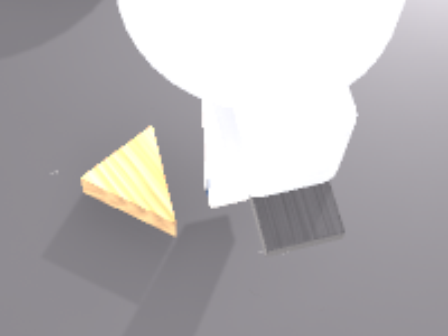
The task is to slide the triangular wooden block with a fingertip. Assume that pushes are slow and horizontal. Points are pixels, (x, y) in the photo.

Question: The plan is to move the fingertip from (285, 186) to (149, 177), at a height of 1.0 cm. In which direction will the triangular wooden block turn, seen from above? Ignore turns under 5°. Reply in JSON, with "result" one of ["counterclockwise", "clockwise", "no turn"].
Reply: {"result": "no turn"}
